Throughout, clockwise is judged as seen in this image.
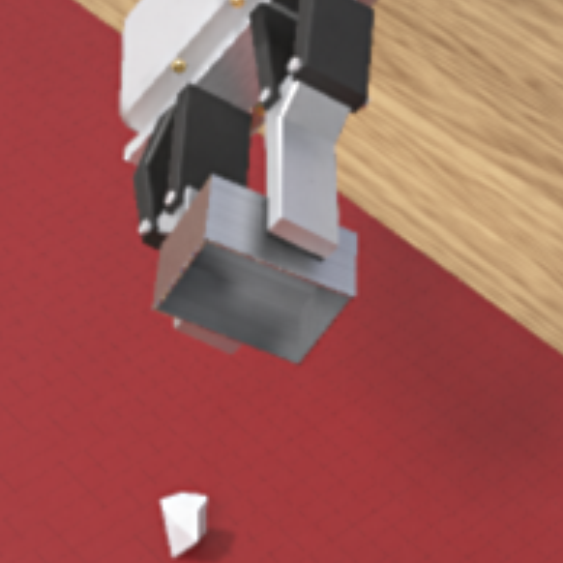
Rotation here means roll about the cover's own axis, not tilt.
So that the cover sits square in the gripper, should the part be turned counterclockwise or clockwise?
Clockwise

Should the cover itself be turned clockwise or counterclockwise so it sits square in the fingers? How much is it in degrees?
Clockwise, 8°

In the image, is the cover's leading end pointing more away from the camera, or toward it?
Toward
